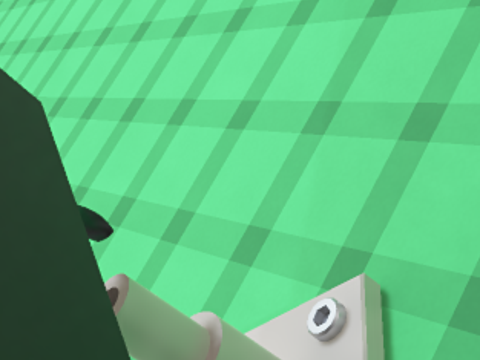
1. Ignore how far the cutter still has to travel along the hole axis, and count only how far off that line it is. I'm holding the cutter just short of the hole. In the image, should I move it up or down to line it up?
down
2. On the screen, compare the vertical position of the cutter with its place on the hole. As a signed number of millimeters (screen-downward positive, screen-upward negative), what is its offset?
-6.2 mm
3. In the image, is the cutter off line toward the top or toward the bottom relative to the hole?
Toward the top
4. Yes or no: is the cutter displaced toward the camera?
No
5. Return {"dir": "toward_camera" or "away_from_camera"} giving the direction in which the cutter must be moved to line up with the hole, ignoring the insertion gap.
{"dir": "toward_camera"}
